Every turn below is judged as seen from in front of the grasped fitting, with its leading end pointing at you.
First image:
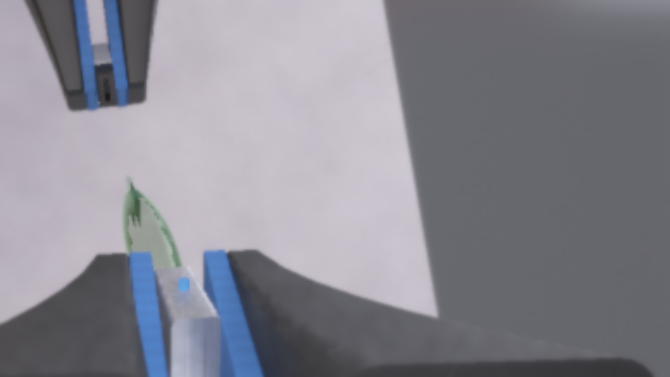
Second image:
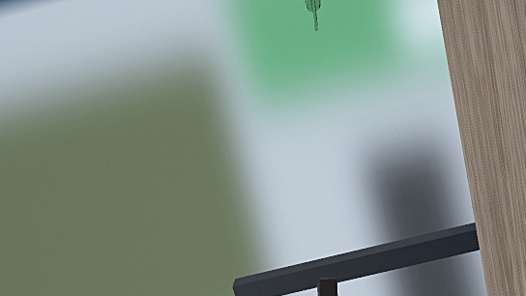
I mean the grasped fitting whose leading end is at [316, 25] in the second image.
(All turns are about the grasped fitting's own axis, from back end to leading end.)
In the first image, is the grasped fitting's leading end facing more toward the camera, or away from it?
away
